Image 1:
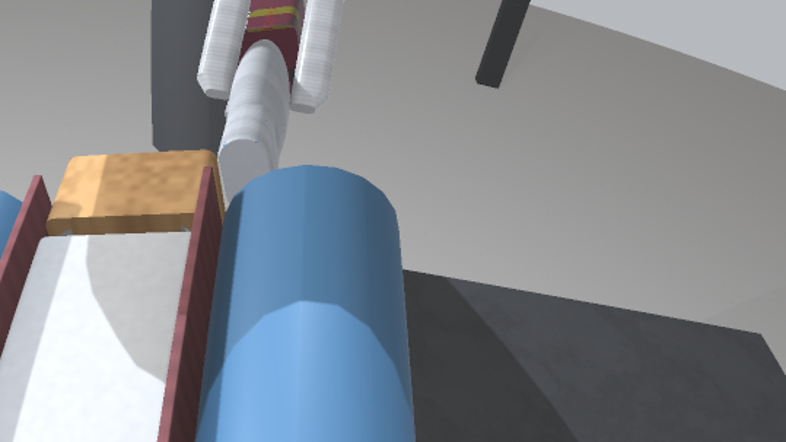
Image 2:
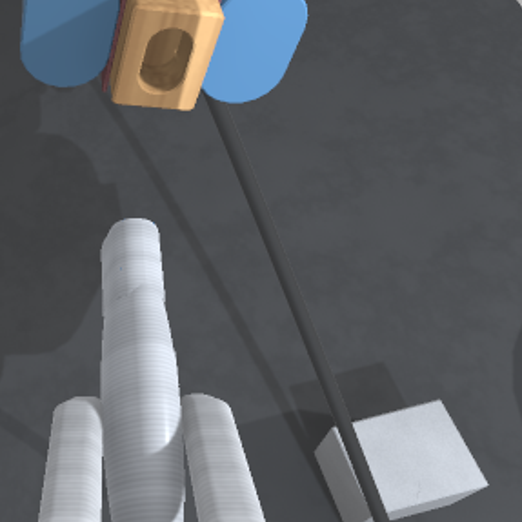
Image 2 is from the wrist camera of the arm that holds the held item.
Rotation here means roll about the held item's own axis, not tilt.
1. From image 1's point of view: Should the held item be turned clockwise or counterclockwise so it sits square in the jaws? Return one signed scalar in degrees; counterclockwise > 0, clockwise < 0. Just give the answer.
-17
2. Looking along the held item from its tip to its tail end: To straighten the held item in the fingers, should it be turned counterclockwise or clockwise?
Clockwise
